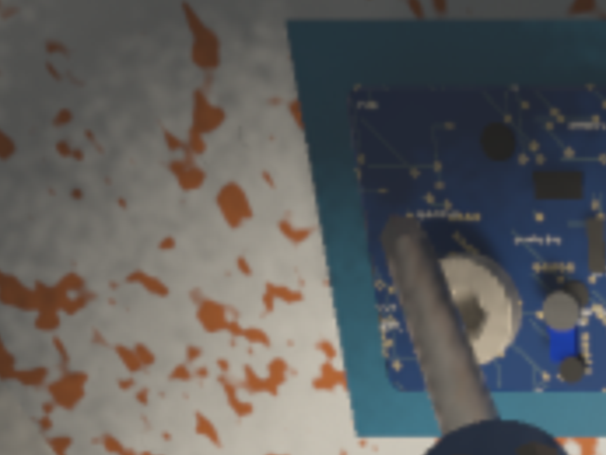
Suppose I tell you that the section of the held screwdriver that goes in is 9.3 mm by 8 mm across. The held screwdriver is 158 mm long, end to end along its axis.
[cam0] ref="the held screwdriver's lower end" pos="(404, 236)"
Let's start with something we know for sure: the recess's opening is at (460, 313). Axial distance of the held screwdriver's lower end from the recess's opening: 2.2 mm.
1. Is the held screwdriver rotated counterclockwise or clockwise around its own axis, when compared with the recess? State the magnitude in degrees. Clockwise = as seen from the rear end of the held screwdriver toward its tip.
5 deg clockwise
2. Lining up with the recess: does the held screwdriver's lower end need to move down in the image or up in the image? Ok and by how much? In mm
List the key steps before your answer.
Tip at (404, 236), recess at (460, 313)
Gap along the axis ≈ 2.2 mm
Pushed straight in, it lands at (407, 235)
Its miss has a component of 78.2 px up in the image
Scale that way ≈ 5.58 px/mm
Offset = 78.2 / 5.58 = 14.0 mm
=> 14.0 mm down
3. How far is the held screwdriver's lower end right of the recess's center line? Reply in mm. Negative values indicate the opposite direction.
-8.6
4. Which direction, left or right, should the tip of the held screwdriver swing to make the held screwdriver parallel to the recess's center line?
right
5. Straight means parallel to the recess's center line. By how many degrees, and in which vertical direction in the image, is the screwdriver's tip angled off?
20° up
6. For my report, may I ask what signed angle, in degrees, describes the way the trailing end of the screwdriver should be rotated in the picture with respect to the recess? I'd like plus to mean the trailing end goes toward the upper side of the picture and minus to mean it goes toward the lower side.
+20°
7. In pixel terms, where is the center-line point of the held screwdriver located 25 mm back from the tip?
(426, 298)
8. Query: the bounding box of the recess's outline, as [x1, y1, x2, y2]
[437, 291, 483, 335]
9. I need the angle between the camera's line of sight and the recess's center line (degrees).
15
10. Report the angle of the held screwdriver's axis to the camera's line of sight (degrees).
24
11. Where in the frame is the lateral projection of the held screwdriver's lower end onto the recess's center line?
(458, 315)
